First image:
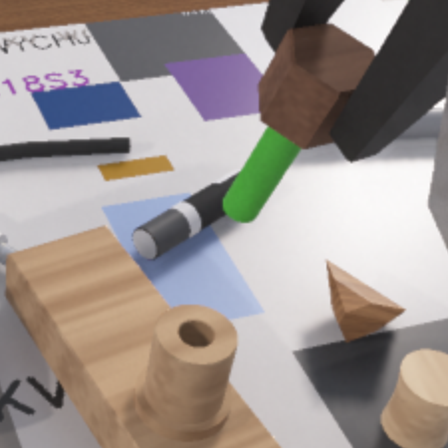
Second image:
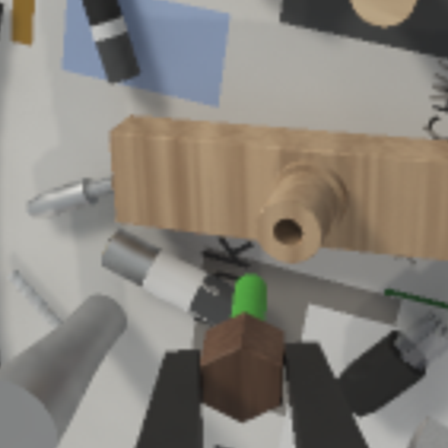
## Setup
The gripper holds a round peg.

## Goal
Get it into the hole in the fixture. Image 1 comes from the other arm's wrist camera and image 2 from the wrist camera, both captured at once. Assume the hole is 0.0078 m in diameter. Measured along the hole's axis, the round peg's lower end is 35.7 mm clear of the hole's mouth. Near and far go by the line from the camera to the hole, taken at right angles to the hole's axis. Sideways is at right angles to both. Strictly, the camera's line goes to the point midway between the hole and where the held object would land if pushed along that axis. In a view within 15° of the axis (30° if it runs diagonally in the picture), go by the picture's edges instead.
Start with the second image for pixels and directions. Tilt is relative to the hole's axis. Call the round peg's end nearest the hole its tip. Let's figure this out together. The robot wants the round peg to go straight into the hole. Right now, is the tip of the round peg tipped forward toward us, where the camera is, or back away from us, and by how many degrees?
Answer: Back away from us, 11 degrees.

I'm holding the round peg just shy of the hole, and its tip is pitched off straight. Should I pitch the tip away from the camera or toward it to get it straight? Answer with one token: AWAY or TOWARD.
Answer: TOWARD

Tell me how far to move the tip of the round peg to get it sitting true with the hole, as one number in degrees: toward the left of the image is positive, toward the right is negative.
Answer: -11°

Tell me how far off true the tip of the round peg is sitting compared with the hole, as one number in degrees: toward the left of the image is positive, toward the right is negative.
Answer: 11°

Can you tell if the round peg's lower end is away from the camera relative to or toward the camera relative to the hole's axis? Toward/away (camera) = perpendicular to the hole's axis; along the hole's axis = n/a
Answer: Toward

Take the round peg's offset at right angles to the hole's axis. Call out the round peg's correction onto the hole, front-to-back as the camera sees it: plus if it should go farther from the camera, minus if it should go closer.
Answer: +3.2 mm
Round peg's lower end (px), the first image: (240, 207)
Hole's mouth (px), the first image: (196, 333)
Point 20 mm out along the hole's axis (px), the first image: (211, 266)
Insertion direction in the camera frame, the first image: [-0.06, 0.75, 0.66]
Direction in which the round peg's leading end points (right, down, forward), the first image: [-0.23, 0.58, 0.78]
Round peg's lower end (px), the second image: (251, 289)
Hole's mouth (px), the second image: (287, 232)
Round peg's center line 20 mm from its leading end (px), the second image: (247, 331)
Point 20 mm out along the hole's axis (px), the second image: (266, 268)
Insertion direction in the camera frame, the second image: [0.31, -0.30, 0.90]
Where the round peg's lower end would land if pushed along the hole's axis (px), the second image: (292, 222)
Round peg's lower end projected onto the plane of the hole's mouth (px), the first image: (211, 332)
